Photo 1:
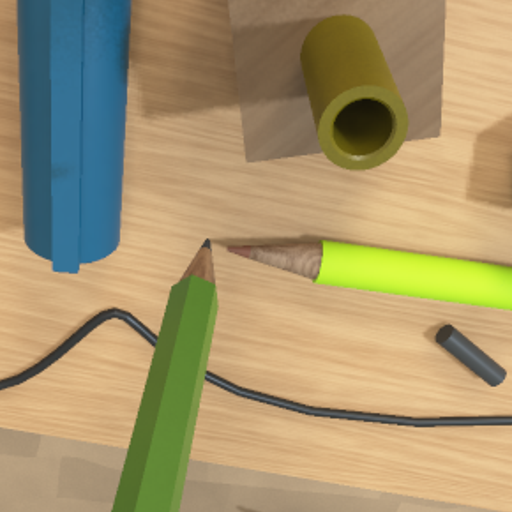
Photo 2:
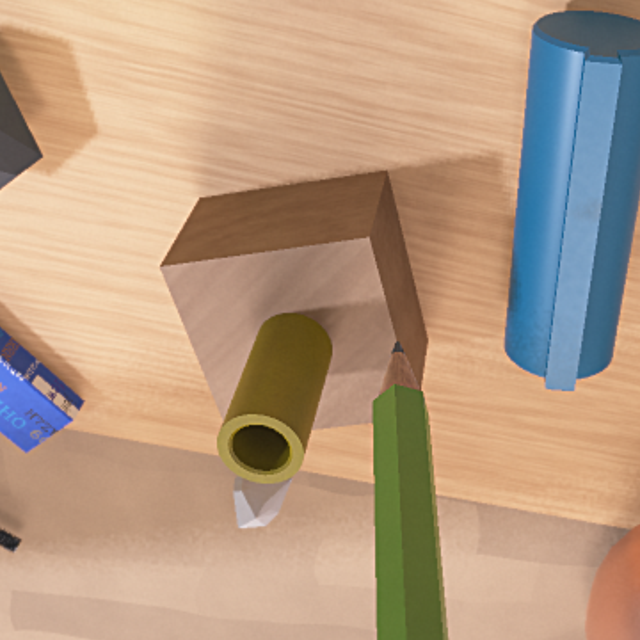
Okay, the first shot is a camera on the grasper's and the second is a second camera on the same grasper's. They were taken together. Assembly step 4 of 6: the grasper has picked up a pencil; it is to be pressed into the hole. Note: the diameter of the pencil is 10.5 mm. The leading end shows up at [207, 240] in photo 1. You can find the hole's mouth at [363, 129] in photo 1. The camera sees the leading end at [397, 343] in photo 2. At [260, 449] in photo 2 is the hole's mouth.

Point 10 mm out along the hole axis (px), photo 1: [370, 151]
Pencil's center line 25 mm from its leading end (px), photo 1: [193, 304]
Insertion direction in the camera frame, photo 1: [0.02, -0.66, 0.75]
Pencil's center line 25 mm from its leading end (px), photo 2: [401, 417]
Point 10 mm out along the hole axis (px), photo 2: [250, 479]
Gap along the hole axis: 0.2 mm
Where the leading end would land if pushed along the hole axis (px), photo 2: [397, 343]
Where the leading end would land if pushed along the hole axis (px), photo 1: [207, 240]
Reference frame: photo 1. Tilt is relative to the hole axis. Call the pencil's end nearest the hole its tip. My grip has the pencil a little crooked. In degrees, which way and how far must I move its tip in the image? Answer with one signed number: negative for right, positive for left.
7.2°
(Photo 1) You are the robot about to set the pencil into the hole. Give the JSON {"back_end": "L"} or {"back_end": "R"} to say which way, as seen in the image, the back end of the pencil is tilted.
{"back_end": "L"}
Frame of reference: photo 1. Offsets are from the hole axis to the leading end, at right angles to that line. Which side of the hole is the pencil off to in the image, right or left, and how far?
Left, 35.9 mm
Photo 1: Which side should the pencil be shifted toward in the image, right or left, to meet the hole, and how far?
Right, 35.9 mm
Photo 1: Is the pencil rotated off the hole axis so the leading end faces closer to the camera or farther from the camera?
Farther
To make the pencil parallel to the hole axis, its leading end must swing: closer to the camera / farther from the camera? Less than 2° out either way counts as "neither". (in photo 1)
neither
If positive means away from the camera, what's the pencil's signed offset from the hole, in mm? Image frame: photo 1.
+19.2 mm
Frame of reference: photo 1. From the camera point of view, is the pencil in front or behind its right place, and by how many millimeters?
Behind, 19.2 mm
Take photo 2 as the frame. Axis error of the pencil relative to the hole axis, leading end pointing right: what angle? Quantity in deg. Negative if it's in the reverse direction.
-7.0
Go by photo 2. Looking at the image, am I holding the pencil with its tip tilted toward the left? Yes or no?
Yes
